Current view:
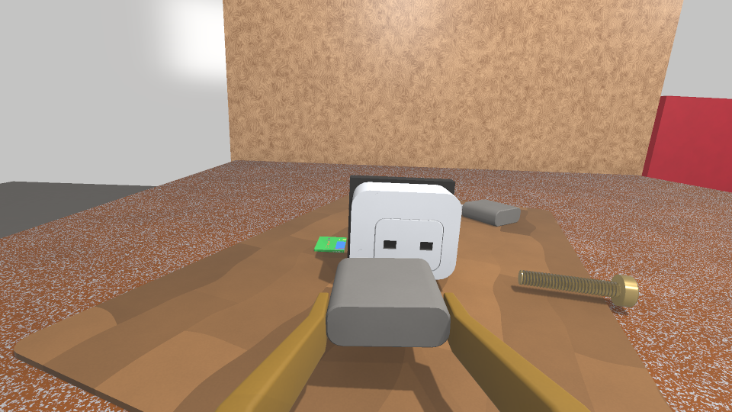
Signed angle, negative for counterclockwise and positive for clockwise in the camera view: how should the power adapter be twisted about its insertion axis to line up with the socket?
2°

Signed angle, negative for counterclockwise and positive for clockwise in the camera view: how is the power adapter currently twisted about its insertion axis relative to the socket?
-2°

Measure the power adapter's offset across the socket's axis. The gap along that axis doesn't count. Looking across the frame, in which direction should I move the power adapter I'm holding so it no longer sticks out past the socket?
To the right.

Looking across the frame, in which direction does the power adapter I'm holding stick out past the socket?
To the left.

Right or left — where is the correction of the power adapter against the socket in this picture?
Right
